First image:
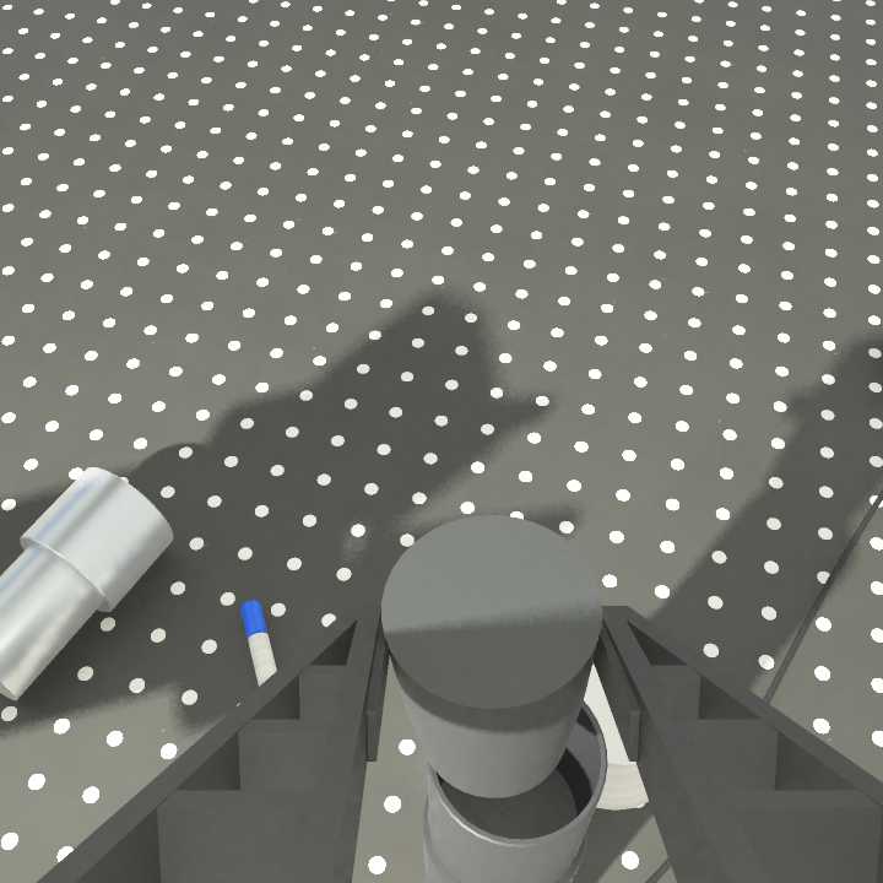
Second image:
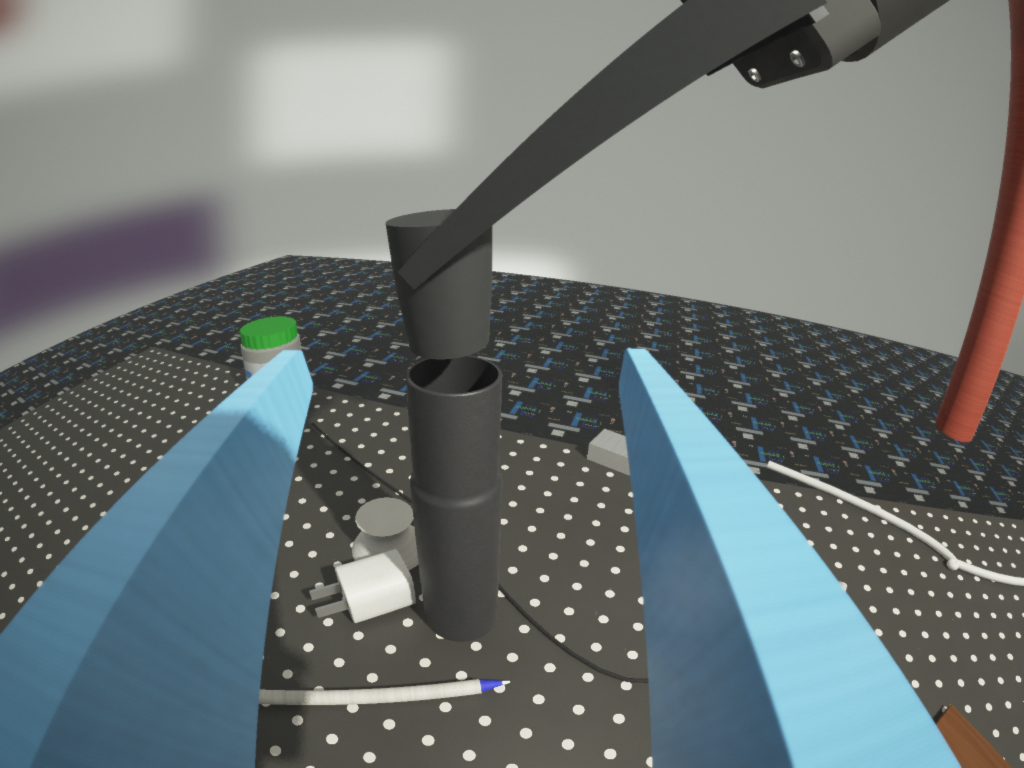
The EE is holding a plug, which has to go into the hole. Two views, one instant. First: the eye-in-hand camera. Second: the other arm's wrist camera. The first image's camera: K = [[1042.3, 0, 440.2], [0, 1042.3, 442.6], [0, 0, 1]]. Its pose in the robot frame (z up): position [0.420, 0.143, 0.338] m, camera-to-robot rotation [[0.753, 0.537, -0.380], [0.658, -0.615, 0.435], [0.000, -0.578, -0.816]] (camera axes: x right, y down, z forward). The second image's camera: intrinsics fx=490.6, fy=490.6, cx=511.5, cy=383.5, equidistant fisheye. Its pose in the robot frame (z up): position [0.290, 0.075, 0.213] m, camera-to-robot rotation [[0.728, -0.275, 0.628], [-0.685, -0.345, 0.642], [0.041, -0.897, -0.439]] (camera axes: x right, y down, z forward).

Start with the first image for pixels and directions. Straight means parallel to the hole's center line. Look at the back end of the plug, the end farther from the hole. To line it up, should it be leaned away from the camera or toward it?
Toward it
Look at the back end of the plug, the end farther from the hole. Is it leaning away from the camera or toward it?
Away
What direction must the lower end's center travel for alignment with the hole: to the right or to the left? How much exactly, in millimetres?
right, 5 mm
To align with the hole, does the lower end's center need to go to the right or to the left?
right
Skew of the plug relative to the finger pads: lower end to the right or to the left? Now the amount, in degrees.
right, 2.7°
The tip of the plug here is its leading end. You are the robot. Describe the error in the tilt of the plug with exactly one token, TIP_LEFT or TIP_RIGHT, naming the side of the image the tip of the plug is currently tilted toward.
TIP_RIGHT
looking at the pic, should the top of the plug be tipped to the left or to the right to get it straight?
right
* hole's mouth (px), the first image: (517, 752)
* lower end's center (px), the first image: (493, 724)
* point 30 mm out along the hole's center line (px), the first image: (527, 694)
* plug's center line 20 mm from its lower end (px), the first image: (492, 674)
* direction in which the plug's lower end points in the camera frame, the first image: [0.05, 0.63, 0.77]
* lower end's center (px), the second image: (448, 342)
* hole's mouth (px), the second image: (453, 372)
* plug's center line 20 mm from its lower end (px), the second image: (444, 286)
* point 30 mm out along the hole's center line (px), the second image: (453, 292)
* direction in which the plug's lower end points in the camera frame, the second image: [0.03, 0.88, 0.48]
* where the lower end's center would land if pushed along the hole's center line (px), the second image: (449, 378)
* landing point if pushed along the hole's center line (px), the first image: (490, 750)
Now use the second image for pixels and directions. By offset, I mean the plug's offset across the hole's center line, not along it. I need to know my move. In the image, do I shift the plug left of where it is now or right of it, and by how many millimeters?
Right of it, 2 mm
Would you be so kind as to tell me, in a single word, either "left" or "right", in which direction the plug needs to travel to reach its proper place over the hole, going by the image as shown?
right
